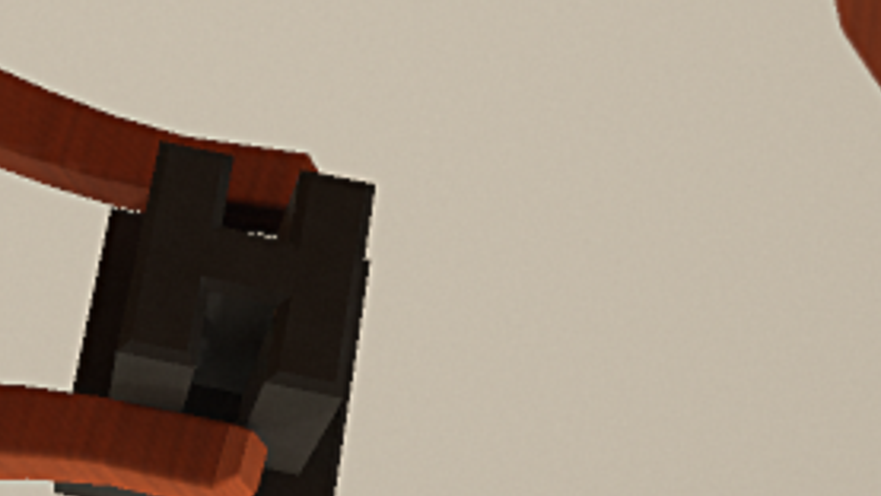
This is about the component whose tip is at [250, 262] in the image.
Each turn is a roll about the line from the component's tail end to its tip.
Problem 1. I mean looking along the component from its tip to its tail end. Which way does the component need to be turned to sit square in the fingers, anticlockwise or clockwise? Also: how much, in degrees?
Clockwise, 5.7 deg
